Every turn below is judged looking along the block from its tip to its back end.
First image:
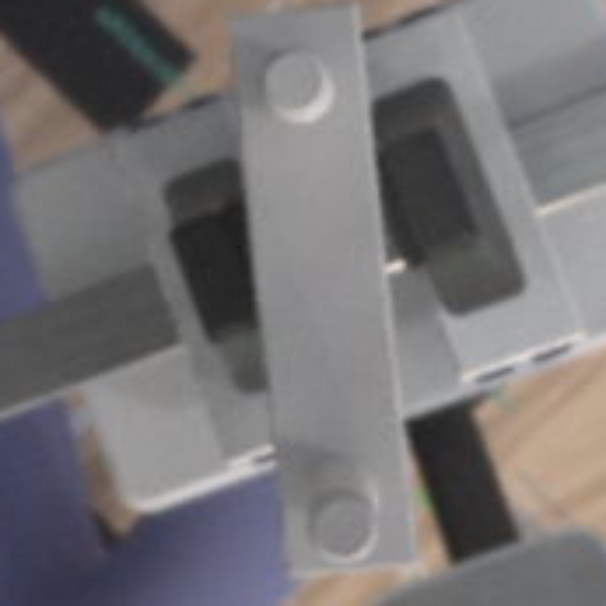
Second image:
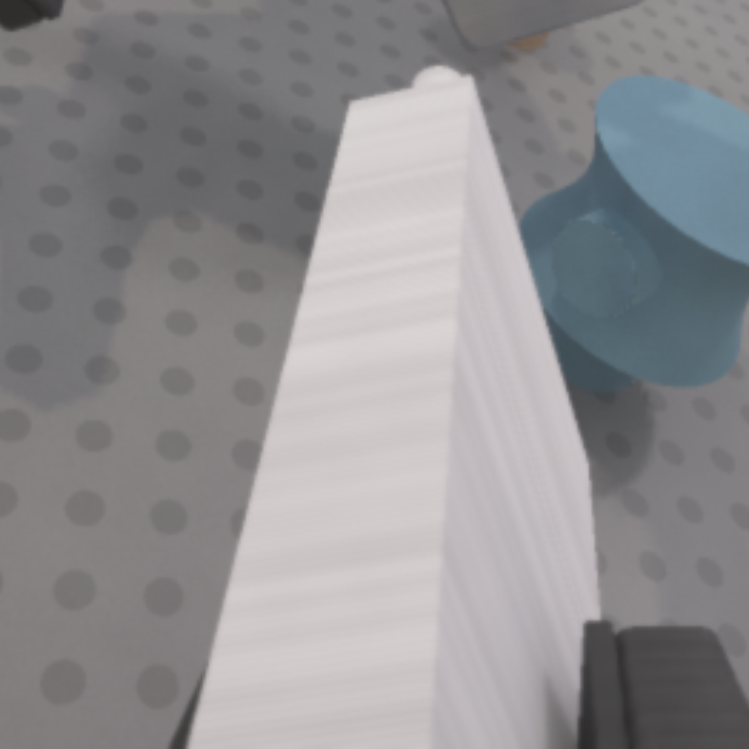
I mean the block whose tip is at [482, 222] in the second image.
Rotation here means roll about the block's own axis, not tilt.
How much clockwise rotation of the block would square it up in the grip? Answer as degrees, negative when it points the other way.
-15
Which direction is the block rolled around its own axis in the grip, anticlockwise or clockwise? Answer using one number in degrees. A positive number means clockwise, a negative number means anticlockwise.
15
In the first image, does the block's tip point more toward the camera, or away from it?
Toward
